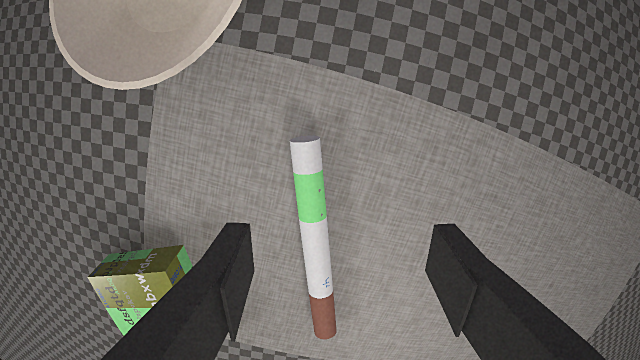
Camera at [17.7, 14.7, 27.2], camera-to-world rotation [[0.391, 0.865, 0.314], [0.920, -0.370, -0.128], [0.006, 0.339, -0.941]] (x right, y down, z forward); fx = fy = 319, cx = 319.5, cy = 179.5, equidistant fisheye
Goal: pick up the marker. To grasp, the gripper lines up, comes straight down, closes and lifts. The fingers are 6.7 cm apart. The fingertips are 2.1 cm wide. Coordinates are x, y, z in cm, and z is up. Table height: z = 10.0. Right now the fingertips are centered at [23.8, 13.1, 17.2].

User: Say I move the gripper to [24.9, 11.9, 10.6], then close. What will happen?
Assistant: It's held firmly, and lifts cleanly.

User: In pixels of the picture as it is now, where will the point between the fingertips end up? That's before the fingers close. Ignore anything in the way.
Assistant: [322, 208]

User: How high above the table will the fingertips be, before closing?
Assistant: 0.6 cm

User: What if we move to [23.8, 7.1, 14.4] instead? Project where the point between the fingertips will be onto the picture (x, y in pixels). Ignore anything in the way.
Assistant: [225, 257]

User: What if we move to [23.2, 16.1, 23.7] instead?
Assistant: [499, 340]

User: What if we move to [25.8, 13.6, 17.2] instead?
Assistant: [371, 283]

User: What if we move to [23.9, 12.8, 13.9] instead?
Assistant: [332, 213]

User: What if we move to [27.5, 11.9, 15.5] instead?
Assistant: [344, 297]

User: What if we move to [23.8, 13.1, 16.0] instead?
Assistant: [340, 233]

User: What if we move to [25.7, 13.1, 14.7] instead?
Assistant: [353, 252]

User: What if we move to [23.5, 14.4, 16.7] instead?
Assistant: [371, 223]
